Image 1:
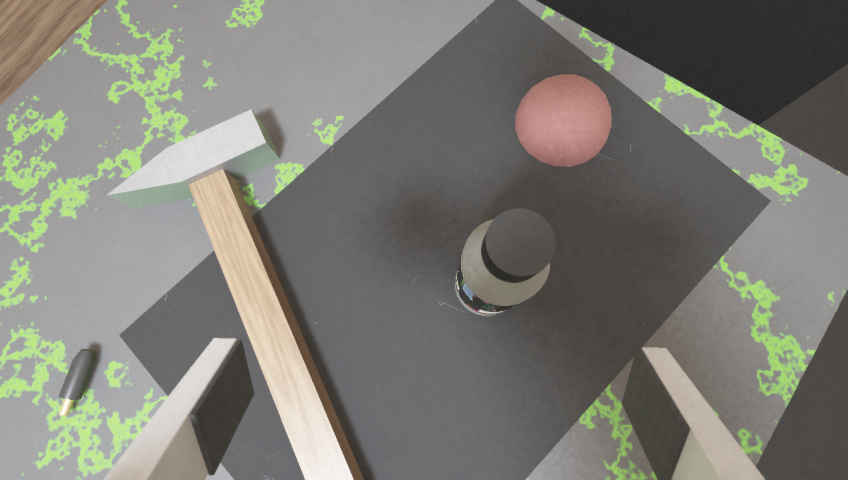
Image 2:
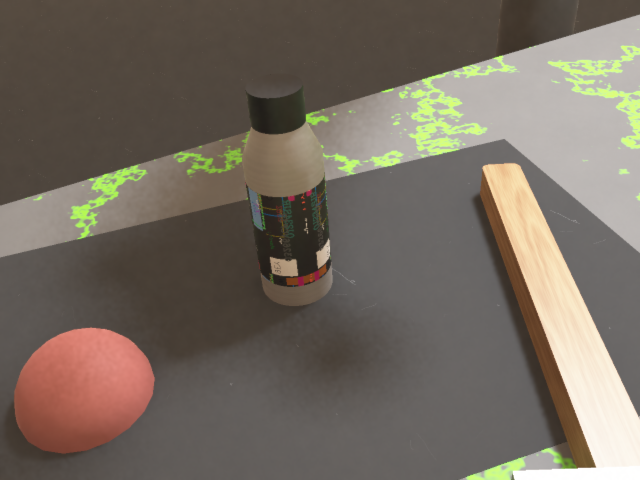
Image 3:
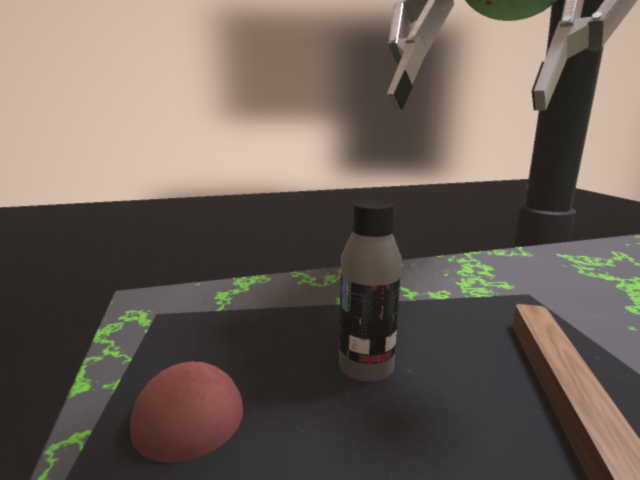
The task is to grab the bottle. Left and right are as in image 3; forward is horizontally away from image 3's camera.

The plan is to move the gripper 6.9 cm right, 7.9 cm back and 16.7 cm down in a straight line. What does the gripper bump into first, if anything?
Nothing
